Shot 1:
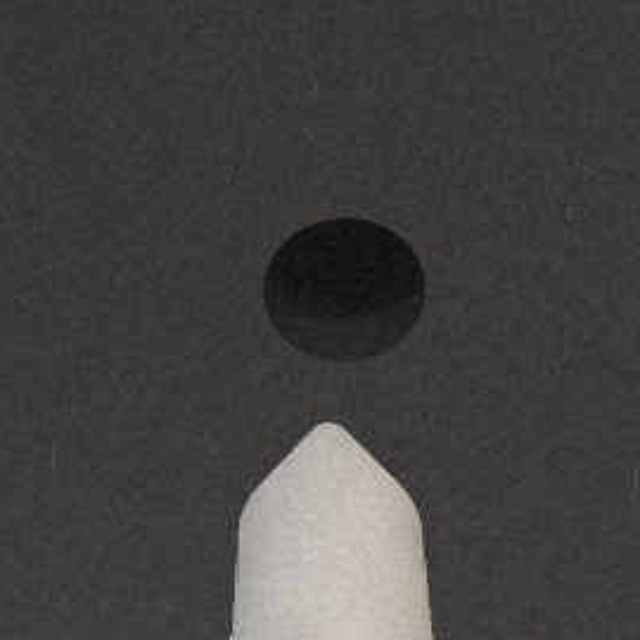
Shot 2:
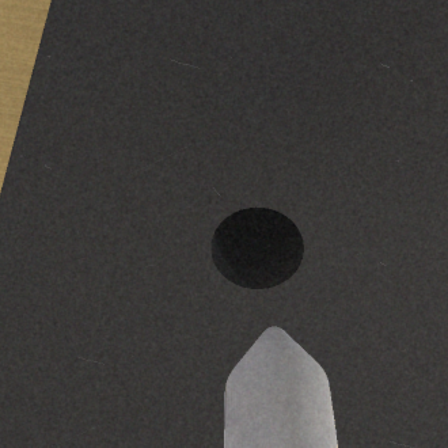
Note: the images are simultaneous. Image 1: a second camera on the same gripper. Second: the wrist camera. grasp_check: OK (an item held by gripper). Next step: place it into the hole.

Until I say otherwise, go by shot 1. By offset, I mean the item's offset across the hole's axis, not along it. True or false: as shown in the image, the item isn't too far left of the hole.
False
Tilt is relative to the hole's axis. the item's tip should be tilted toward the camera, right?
yes
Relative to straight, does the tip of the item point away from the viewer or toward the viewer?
away
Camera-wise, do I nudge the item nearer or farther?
farther
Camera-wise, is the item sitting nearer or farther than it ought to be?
nearer
